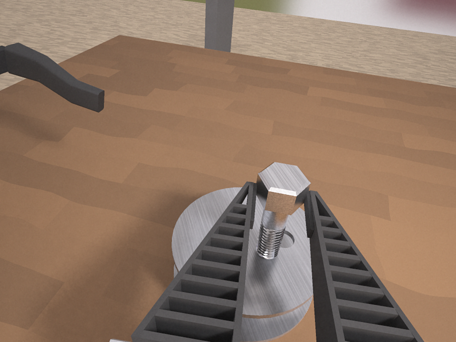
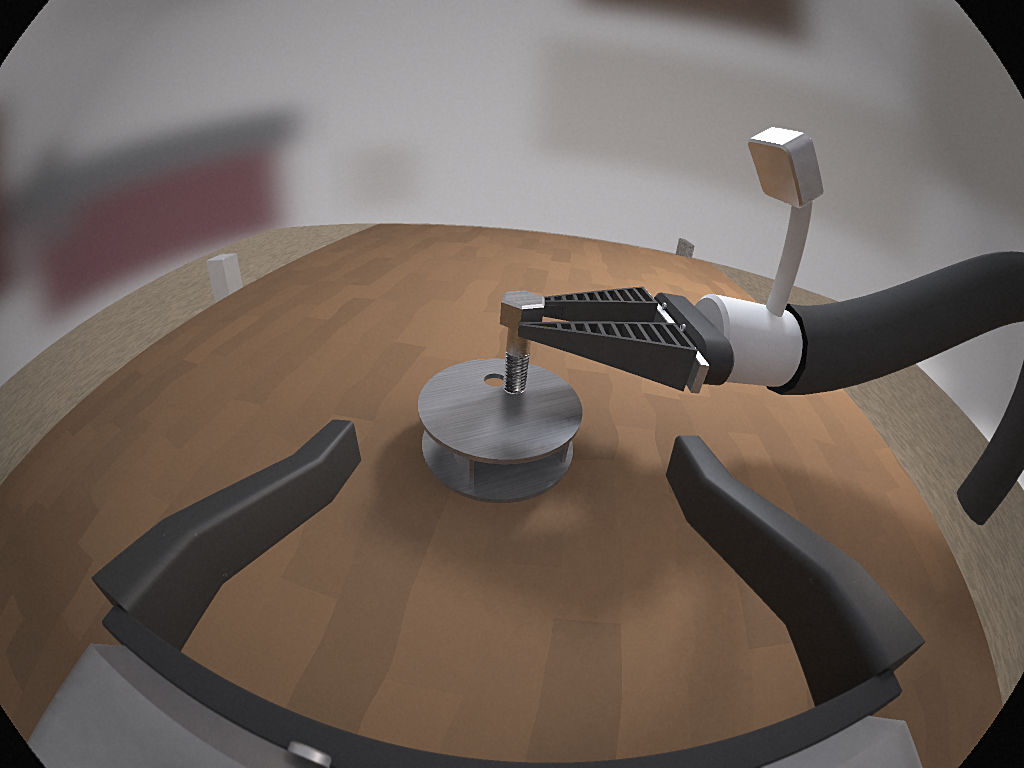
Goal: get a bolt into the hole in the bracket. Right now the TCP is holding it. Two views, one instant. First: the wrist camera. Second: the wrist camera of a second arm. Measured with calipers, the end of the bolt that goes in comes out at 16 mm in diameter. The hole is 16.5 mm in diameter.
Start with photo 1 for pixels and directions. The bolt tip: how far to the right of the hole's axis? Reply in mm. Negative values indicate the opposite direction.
-8.2
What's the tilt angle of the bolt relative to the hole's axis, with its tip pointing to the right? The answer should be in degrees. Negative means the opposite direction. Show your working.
Tip at (267, 250)
50 mm back along its center line: (279, 197)
If it were straight, that would be at (280, 197)
The difference has a component of 1.1 px to the left
At about 1.77 px/mm, that's 1.1 / 1.77 = 0.6 mm
Its back end leans asin(0.6 / 50) = 1° that way, so its tip points to the right
So: 1
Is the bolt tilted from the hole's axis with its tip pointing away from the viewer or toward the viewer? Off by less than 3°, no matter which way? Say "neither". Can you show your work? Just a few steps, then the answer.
If it were straight, the bolt would be seen about 38° from end-on
It's seen about 37° from end-on
Its back end leans 38 - 37 = 1° toward the viewer, so its tip points away from the viewer
So: neither
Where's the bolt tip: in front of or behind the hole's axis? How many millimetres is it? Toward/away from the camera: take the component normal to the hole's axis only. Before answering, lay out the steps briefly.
Photo 1: tip at (267, 250), hole at (282, 238)
Photo 2: tip at (513, 388), hole at (495, 379)
Let g be the gap along the axis, d the offset away from photo 1's camera, and s the offset to the right in photo 1
s ≈ -8.2 mm
In photo 1 it looks -10.8 mm out along the axis: 0.66 g + 0.75 d + 0.02 s = -10.8
In photo 2 it looks 13.0 mm across the axis (right is positive): -0.97 d + 0.23 s = 13.0
Solving: g = 1.3 mm, d = -15.3 mm
So: 15.3 mm in front
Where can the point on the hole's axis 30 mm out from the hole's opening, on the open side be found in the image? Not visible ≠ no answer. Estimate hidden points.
(291, 209)
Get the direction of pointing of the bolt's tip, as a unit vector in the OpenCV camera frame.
[-0.05, 0.77, 0.64]
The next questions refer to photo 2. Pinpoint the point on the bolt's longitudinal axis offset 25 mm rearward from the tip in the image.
(517, 357)
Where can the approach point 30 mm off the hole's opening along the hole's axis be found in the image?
(497, 342)
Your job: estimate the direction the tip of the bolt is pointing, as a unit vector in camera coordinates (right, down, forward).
[-0.07, 0.81, 0.58]
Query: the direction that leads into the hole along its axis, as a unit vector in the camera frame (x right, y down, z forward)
[-0.06, 0.82, 0.56]
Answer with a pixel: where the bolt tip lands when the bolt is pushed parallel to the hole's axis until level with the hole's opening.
(513, 390)
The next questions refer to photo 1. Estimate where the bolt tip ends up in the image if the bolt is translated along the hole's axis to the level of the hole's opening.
(266, 251)
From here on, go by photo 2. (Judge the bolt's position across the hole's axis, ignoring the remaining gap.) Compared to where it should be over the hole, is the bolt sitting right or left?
right
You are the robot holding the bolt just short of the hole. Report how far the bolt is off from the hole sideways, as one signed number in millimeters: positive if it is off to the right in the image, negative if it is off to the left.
+13.4 mm
